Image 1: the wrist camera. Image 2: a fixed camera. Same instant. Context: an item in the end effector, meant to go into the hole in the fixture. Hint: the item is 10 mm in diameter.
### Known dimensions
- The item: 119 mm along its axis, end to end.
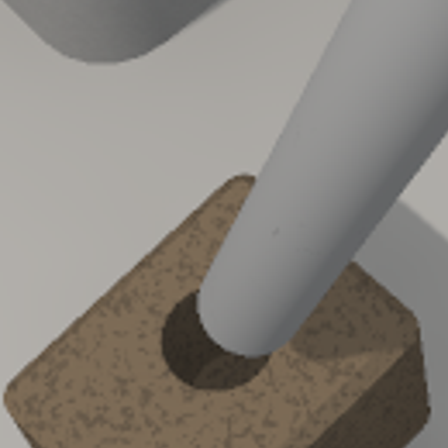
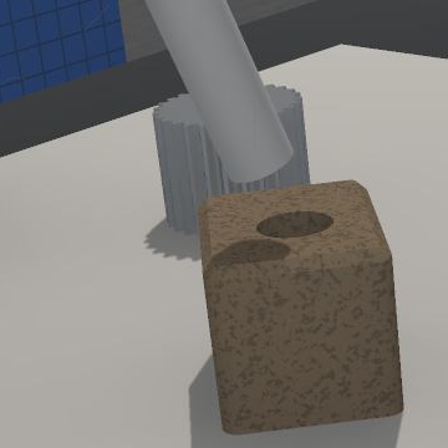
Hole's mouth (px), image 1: (217, 337)
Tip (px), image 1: (250, 304)
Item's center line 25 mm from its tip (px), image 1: (298, 229)
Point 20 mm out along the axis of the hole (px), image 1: (187, 254)
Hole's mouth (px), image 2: (294, 224)
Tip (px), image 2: (261, 163)
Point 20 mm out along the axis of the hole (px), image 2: (281, 91)
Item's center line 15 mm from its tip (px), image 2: (218, 71)
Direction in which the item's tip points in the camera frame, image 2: [0.38, 0.79, 0.49]
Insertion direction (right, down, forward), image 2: [0.09, 0.91, 0.41]
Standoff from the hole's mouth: 10.5 mm
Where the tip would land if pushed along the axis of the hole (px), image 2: (268, 233)
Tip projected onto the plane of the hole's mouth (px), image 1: (263, 346)
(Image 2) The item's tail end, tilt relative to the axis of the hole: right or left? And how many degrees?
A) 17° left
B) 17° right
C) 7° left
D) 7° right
A
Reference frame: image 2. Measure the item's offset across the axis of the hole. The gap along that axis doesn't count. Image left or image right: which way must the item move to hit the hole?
Image right
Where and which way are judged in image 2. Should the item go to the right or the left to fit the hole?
It should go to the right.
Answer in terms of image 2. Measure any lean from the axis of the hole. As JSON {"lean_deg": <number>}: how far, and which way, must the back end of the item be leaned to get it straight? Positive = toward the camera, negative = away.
{"lean_deg": -6}
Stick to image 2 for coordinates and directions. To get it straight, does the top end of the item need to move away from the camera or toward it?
Away
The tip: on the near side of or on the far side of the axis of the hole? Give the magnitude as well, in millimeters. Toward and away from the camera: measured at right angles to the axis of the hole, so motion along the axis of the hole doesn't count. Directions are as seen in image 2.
2.6 mm to the near side
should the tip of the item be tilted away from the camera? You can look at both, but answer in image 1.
no
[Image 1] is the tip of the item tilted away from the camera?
yes
